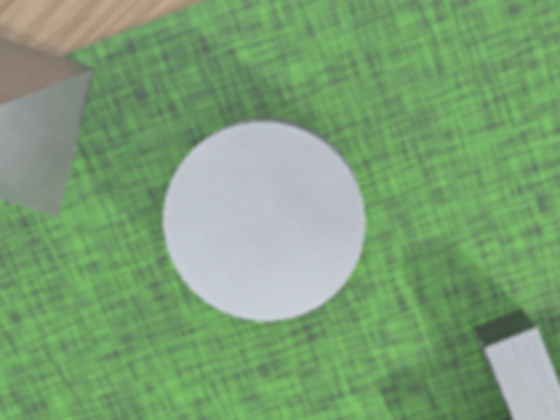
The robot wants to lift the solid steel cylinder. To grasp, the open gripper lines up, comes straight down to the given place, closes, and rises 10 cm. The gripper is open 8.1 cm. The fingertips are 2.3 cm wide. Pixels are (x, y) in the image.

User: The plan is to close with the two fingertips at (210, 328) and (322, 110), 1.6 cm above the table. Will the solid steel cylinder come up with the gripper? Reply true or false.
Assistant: true
